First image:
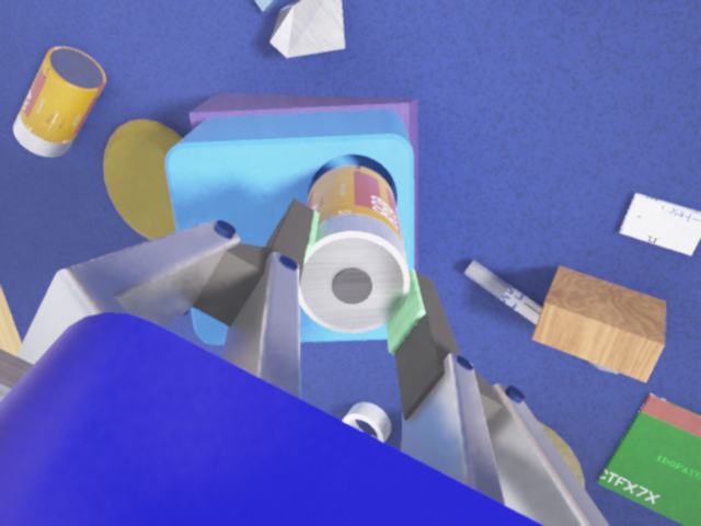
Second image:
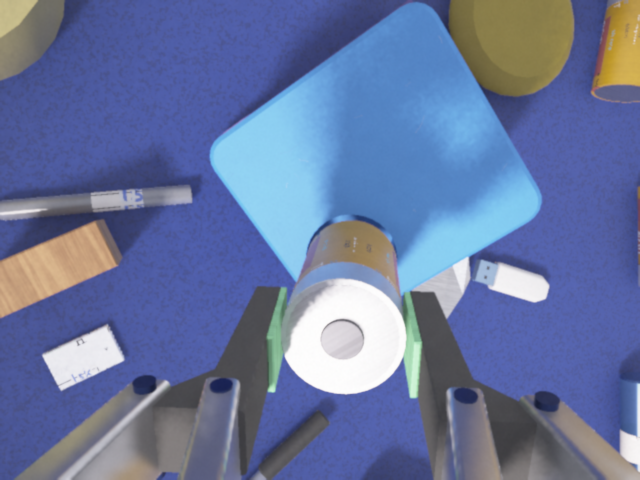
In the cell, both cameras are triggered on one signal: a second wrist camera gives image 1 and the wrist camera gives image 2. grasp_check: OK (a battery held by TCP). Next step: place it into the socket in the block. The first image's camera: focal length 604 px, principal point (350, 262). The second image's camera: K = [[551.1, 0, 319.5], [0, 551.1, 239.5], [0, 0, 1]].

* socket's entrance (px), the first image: (352, 198)
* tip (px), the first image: (351, 207)
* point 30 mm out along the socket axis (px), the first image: (352, 225)
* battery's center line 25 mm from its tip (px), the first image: (351, 234)
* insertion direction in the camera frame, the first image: [0.01, -0.41, 0.91]
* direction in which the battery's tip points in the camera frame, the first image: [0.00, -0.44, 0.90]
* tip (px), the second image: (351, 263)
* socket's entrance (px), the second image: (351, 258)
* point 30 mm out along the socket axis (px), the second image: (350, 289)
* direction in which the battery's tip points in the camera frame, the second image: [0.09, -0.28, 0.96]
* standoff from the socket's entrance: 8 mm
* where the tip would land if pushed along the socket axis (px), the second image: (351, 256)
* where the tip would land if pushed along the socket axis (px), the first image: (351, 200)
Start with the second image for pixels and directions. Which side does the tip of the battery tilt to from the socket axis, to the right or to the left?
right
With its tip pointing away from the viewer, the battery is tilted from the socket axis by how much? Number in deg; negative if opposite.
1
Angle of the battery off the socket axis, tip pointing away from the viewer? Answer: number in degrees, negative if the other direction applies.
1
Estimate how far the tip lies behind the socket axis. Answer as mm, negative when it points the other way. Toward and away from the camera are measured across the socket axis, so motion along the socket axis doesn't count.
-1
